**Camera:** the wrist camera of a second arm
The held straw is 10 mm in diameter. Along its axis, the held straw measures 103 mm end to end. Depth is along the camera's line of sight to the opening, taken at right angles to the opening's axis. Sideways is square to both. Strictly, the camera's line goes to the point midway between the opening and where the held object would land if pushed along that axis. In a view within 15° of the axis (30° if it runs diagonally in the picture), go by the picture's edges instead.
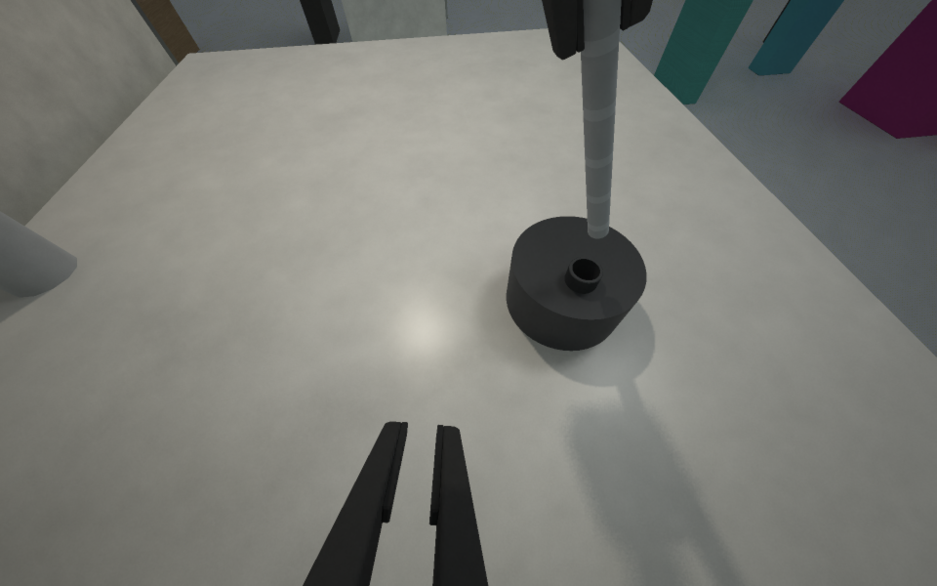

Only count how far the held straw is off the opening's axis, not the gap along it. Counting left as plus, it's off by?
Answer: 2.9 mm

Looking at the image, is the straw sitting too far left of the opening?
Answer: Yes

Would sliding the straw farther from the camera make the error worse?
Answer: Yes

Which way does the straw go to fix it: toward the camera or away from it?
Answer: Toward the camera, 2.6 mm.

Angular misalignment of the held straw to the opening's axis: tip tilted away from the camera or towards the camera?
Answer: away

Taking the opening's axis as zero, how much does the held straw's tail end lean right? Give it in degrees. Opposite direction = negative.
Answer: -14

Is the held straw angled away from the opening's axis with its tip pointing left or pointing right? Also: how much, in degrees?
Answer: right, 14°

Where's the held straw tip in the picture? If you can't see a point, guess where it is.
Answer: (598, 230)

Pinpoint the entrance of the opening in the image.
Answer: (586, 269)

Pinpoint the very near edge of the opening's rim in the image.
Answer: (581, 279)

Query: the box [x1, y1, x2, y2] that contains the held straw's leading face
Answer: [587, 222, 608, 238]

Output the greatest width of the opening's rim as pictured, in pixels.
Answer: 29 px

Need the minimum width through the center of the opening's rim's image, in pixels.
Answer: 21 px

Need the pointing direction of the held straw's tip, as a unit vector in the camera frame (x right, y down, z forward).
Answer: [0.34, 0.44, 0.83]

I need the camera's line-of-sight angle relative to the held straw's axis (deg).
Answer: 37°

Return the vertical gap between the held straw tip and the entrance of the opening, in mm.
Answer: 27.5 mm

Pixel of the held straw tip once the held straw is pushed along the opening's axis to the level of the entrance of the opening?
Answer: (582, 264)

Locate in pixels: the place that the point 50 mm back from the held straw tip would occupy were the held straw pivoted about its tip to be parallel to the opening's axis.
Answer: (641, 135)
